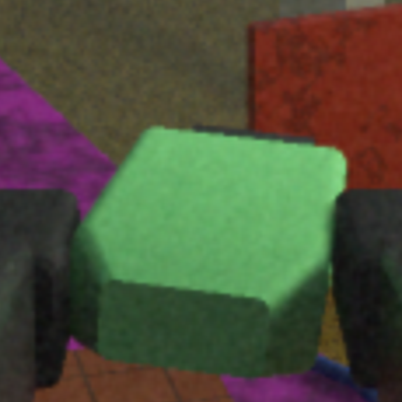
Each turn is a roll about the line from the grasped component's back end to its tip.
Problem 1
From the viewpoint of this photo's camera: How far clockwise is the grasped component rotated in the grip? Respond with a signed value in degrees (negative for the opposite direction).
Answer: 5
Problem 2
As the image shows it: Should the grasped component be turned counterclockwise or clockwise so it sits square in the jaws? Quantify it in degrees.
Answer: 5° counterclockwise
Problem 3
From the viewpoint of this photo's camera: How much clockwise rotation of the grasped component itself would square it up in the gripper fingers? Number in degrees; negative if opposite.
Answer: -5
